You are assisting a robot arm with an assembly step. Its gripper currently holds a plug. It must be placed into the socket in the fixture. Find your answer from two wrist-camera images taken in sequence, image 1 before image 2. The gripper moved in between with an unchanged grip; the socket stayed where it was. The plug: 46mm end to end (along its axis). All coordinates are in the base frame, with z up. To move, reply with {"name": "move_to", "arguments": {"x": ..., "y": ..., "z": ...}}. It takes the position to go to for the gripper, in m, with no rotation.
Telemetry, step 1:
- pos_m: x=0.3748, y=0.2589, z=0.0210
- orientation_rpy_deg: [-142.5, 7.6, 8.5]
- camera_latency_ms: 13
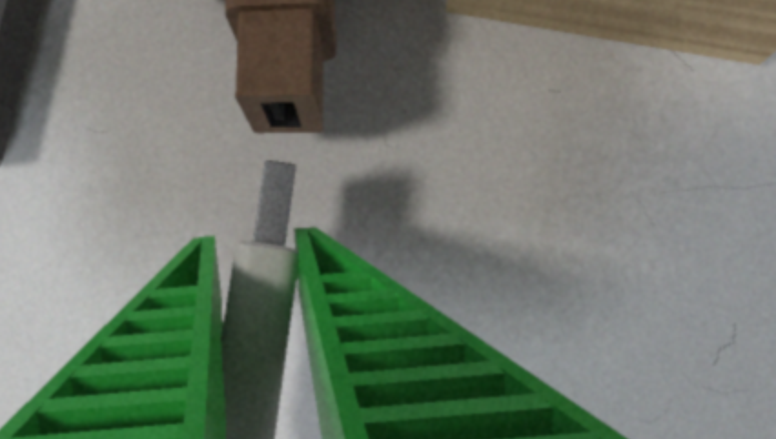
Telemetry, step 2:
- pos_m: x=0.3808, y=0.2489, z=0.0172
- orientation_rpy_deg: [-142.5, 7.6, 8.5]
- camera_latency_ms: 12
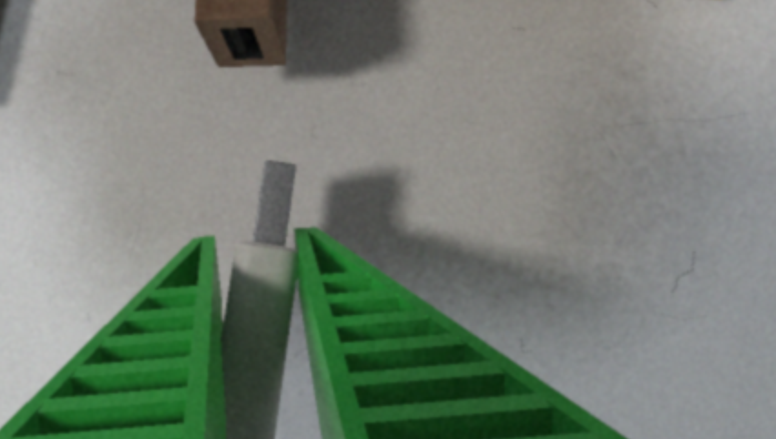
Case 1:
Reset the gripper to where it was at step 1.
{"name": "move_to", "arguments": {"x": 0.3748, "y": 0.2589, "z": 0.0210}}
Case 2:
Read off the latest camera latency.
12 ms
